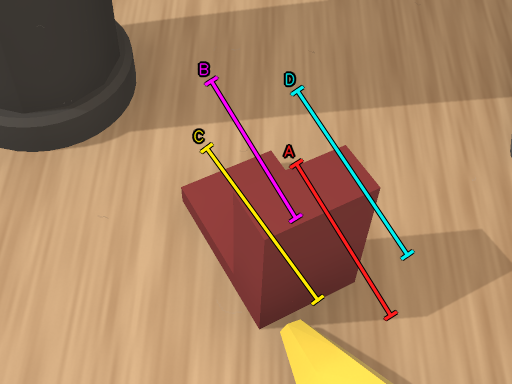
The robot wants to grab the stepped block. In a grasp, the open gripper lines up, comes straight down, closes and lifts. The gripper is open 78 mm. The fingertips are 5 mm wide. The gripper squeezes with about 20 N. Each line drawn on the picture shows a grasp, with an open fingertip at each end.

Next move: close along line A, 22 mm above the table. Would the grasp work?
Yes
